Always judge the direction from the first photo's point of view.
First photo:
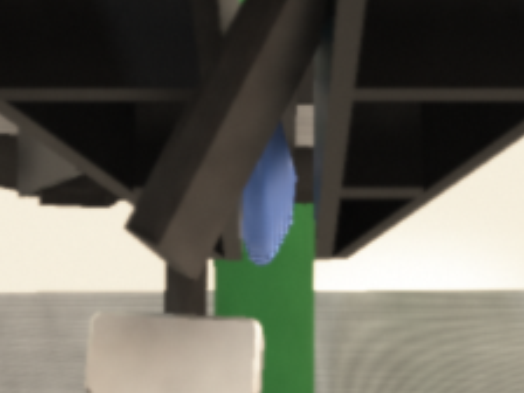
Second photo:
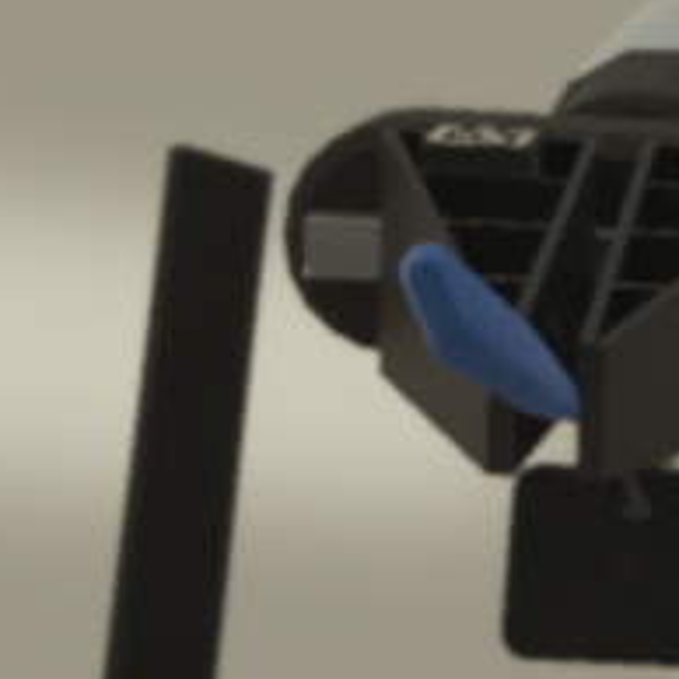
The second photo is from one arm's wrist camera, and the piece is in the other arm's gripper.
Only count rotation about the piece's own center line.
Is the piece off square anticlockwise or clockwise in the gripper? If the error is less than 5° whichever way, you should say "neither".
clockwise
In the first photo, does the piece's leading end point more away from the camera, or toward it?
away
